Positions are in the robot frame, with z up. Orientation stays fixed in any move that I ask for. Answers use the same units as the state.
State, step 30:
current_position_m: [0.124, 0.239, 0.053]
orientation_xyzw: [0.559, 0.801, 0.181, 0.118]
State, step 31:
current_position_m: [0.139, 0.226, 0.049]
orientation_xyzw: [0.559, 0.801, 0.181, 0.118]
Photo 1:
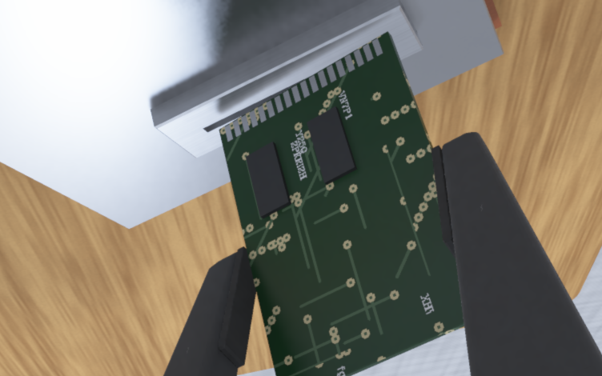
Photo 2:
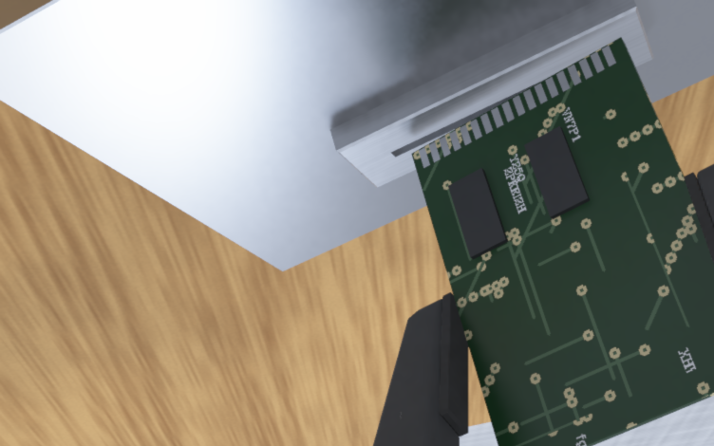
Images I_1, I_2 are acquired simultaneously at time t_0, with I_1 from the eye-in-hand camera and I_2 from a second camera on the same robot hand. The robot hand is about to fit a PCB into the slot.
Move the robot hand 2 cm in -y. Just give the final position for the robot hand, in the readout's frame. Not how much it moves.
[0.139, 0.206, 0.049]
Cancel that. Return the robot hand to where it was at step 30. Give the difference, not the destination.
[-0.015, 0.013, 0.004]
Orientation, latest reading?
[0.559, 0.801, 0.181, 0.118]
